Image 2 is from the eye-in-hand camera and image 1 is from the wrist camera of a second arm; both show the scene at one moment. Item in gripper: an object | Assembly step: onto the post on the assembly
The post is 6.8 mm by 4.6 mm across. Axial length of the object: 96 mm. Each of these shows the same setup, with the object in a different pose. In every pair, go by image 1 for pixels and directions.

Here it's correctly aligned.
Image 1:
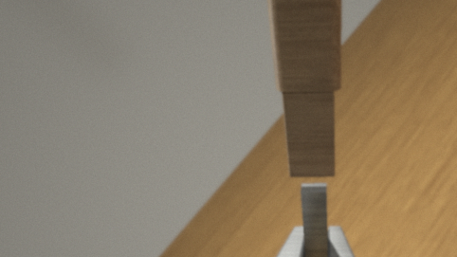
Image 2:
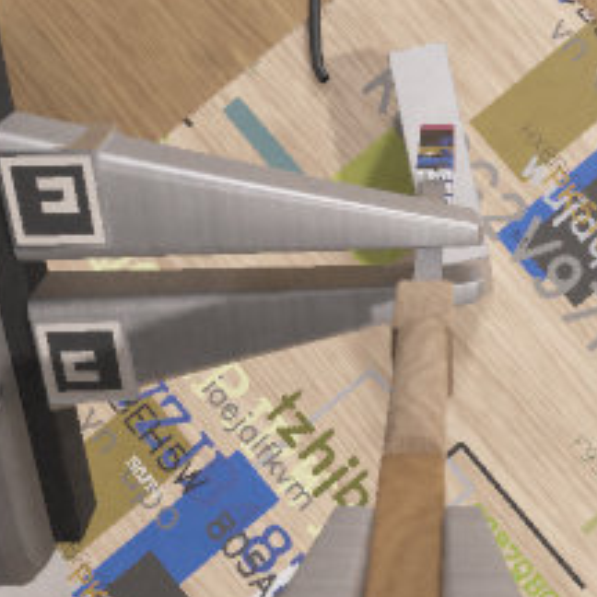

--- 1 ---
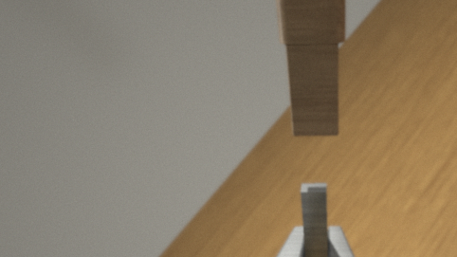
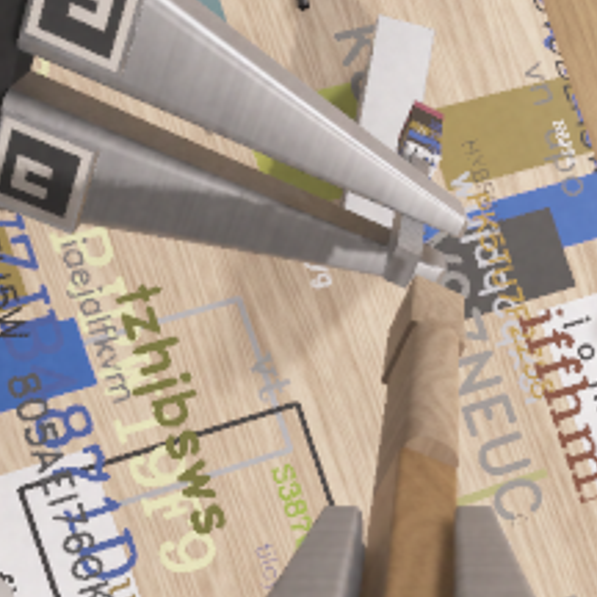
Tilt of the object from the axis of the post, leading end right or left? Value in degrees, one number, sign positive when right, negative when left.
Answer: 0
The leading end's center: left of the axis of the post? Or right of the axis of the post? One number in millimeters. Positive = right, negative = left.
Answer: 1.3
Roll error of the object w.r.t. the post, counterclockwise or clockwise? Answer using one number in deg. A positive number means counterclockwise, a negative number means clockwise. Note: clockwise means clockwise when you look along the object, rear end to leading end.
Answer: 0
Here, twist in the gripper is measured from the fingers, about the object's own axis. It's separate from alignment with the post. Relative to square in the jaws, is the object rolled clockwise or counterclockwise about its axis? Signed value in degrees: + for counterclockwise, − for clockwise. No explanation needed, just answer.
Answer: -26
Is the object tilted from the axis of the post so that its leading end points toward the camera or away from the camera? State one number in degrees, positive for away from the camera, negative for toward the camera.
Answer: 0
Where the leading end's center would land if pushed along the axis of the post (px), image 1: [318, 177]

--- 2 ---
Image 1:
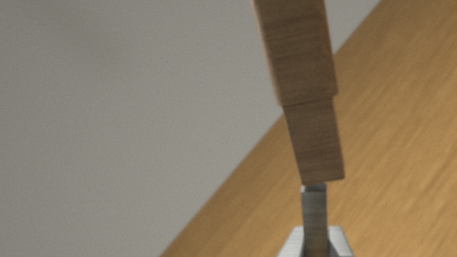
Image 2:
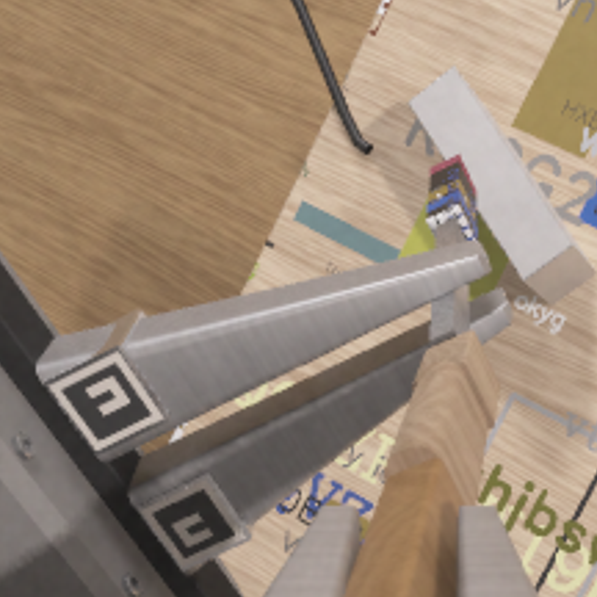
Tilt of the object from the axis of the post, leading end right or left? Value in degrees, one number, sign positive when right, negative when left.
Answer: 9
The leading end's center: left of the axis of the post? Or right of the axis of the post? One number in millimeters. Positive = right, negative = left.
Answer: 2.7
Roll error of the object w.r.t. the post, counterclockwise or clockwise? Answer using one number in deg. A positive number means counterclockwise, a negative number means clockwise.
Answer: 0
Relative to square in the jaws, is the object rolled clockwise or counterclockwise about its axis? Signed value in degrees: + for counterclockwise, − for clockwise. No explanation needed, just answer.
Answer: 25
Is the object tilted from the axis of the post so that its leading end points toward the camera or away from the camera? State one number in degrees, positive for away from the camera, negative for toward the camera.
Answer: 0
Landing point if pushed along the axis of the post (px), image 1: [324, 185]

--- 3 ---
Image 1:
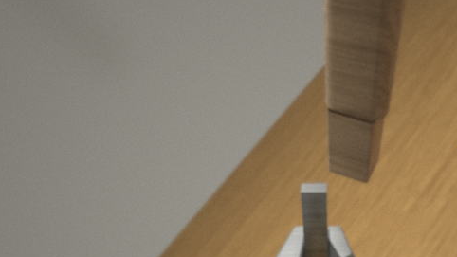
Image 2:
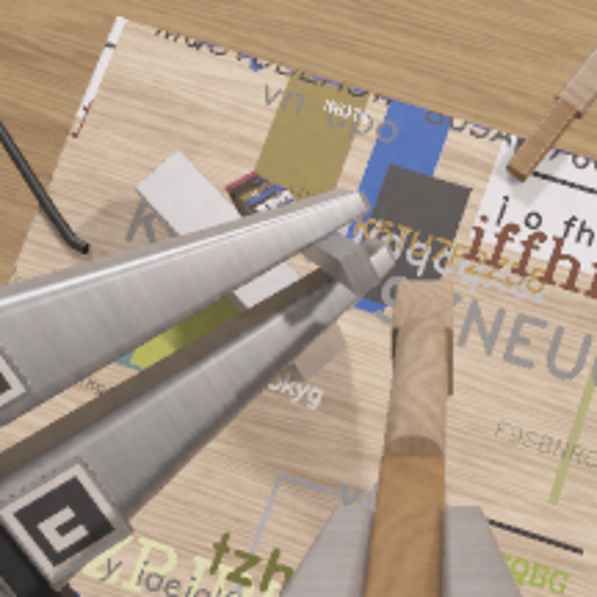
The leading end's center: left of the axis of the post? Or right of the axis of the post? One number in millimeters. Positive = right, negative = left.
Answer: 10.8
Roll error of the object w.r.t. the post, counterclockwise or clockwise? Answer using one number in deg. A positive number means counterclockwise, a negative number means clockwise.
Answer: -24
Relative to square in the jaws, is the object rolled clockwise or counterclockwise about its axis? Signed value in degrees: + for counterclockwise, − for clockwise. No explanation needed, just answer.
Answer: 0
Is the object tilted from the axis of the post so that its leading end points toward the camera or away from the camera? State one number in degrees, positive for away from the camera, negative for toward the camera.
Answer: 21
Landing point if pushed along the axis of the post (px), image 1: [353, 175]
